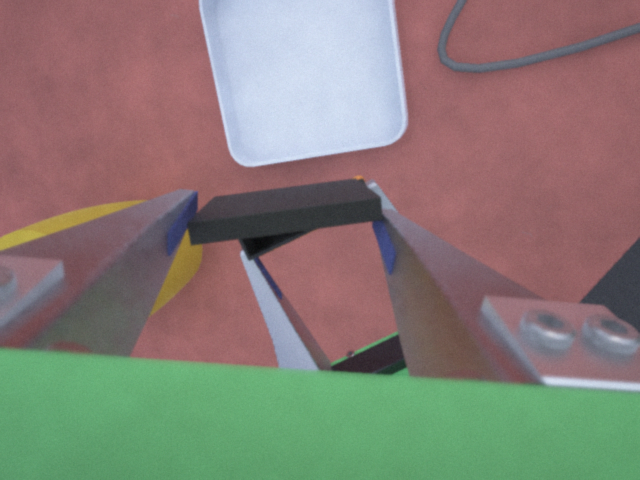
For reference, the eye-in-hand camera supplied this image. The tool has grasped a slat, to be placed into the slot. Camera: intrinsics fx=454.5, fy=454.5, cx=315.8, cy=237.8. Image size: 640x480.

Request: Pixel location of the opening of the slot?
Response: (304, 220)
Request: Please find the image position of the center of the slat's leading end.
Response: (286, 195)
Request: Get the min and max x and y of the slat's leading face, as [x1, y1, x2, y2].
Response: [214, 178, 357, 213]
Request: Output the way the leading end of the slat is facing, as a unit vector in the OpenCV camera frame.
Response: [-0.06, -0.24, 0.97]
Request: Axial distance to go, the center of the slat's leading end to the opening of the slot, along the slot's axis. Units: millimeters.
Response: Can't tell exactly when looking along the axis: probably 7 to 25 mm. A side view would help.
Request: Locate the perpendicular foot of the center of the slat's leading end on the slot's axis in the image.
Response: (301, 223)
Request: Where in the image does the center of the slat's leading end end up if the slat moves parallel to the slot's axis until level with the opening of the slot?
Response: (290, 195)
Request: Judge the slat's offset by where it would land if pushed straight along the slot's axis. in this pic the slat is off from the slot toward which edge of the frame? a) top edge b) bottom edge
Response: a
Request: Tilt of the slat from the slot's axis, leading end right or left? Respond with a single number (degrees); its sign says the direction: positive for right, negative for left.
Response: -6
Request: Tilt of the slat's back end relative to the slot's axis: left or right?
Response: Right
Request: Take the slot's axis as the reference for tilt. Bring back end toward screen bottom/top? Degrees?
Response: Toward screen top, 7°
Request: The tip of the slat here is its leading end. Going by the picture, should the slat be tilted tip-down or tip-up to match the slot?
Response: tip-down
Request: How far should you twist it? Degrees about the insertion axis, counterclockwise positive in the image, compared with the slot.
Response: +19
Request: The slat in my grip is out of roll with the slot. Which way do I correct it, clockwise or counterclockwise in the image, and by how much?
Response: Counterclockwise, by 19°.
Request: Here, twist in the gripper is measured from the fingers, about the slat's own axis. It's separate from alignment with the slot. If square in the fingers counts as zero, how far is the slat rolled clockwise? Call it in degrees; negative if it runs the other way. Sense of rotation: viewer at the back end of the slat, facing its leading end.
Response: -13
